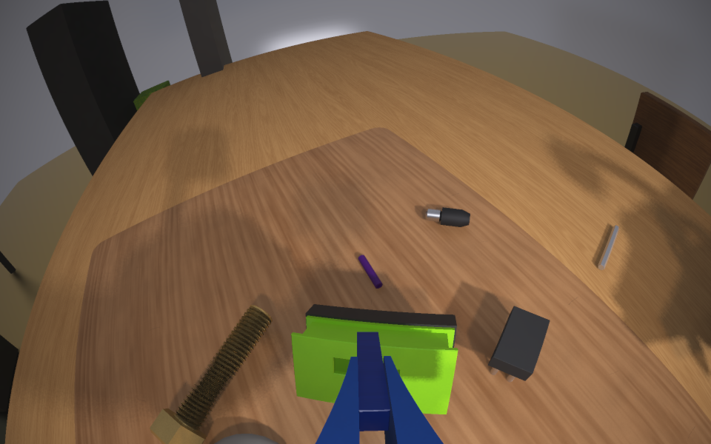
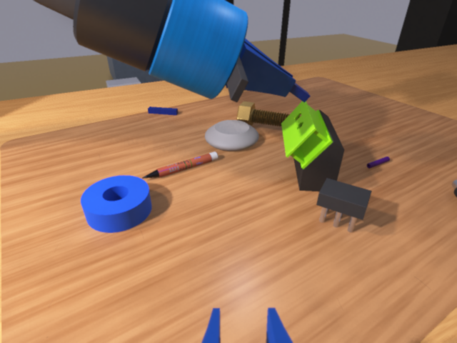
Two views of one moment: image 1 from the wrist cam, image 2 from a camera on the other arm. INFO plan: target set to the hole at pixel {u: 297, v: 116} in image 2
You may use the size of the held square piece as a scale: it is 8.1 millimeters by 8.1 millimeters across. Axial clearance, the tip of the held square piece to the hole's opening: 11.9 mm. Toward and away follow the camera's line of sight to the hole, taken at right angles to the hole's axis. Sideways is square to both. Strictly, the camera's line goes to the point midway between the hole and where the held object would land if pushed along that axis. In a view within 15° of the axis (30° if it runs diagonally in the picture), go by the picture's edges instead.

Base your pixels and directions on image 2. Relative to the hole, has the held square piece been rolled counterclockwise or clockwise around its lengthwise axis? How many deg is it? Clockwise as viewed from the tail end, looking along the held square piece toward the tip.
counterclockwise, 1 degree
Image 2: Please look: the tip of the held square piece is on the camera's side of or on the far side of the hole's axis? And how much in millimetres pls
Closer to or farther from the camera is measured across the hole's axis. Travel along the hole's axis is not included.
camera's side, 17.5 mm
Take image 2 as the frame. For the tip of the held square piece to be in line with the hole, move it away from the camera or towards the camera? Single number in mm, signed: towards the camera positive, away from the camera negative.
-17.5
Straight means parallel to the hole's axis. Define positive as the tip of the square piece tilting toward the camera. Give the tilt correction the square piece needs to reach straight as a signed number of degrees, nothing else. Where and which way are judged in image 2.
12
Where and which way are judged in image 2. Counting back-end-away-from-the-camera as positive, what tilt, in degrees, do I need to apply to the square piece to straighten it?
12 degrees
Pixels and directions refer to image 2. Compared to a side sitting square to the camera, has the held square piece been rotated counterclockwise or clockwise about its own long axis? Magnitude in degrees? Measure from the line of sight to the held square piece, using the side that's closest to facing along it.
Unclear from this view: somewhere between 39 degrees clockwise and 13 degrees counterclockwise. A closer look or another angle would help.
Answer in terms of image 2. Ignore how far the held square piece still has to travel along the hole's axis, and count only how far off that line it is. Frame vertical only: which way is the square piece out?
Toward the top
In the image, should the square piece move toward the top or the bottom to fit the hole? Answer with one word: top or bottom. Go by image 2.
bottom
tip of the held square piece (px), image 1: (367, 340)
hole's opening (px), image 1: (342, 367)
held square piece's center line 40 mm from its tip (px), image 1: (373, 407)
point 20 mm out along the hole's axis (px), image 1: (330, 392)
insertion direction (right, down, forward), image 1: [0.21, -0.13, 0.97]
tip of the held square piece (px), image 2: (306, 97)
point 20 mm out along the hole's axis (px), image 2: (283, 105)
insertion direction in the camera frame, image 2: [0.80, 0.53, 0.26]
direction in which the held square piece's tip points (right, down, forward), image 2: [0.80, 0.40, 0.44]
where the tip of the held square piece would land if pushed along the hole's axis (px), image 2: (315, 105)
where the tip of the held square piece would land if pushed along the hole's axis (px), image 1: (372, 327)
